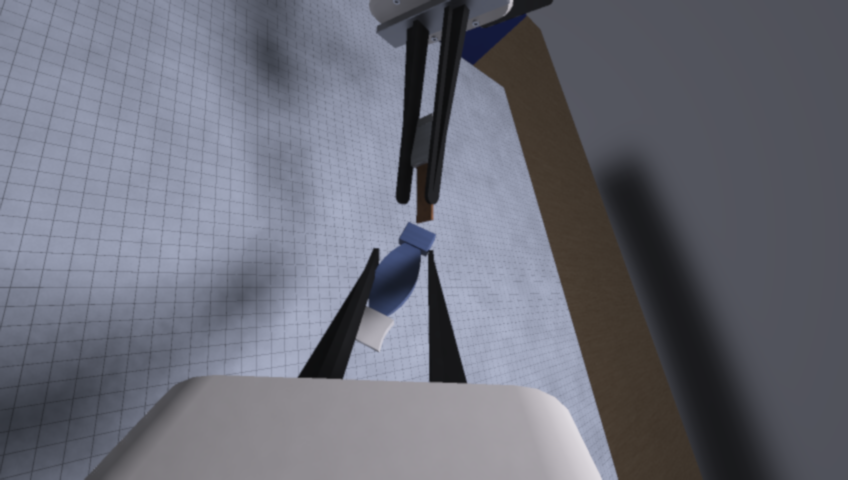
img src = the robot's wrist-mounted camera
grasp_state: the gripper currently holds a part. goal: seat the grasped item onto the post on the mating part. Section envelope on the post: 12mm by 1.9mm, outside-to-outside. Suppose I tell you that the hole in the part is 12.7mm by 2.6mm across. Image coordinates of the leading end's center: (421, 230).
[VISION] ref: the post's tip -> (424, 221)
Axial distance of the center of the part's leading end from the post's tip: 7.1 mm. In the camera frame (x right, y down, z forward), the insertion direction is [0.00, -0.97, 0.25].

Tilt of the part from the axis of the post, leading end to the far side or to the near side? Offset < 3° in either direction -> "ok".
Far side
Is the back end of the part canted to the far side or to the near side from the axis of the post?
Near side
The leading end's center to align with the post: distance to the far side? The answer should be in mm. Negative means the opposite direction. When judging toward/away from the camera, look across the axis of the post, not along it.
3.7
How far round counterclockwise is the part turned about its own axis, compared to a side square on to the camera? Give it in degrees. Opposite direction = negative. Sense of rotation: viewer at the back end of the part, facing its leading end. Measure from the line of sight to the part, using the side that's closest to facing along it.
9
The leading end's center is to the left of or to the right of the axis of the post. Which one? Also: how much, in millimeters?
Left, 1.8 mm
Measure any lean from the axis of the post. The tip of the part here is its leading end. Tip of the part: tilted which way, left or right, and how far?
25° to the right
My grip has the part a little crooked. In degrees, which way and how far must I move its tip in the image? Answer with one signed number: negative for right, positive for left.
25°
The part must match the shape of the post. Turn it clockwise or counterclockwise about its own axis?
Counterclockwise
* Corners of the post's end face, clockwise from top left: (416, 222), (431, 219), (433, 220), (418, 223)
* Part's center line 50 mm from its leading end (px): (382, 303)
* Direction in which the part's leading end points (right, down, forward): [0.43, -0.80, 0.41]
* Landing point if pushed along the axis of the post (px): (421, 219)
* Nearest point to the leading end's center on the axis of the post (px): (424, 232)
